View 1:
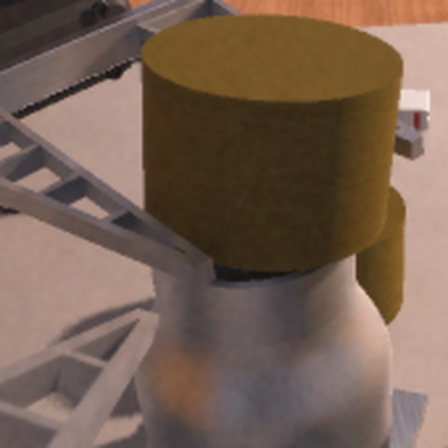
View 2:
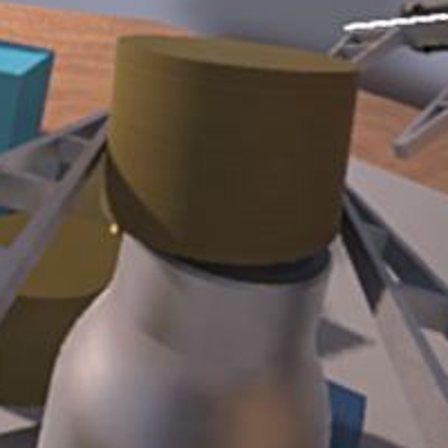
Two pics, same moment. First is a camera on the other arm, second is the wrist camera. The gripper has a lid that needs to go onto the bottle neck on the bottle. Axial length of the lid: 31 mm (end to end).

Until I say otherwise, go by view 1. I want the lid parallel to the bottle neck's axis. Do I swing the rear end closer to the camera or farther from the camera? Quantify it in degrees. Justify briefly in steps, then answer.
Lower end at (264,205)
30 mm back along its center line: (272,59)
If it were straight, that would be at (254,62)
The difference has a component of 2.4 px farther from the camera
At about 2.11 px/mm, that's 2.4 / 2.11 = 1.1 mm
Its rear end leans asin(1.1 / 30) = 2° that way, so its lower end points closer to the camera
Answer: closer, 2°

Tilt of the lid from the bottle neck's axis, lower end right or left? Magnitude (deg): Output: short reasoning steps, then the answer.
Lower end at (264,205)
30 mm back along its center line: (272,59)
If it were straight, that would be at (254,62)
The difference has a component of 18.7 px right
At about 5.61 px/mm, that's 18.7 / 5.61 = 3.3 mm
Its rear end leans asin(3.3 / 30) = 6° that way, so its lower end points left
Answer: left, 6°
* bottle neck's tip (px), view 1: (249,221)
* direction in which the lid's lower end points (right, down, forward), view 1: [-0.07, 0.87, 0.49]
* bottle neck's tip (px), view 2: (232,226)
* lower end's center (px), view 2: (220,206)
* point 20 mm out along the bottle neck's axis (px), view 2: (255,130)
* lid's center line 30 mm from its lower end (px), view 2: (237,58)
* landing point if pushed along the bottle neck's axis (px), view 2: (217,219)
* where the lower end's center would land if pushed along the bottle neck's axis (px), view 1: (265,218)

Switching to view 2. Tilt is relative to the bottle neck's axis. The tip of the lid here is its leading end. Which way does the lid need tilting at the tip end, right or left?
Left
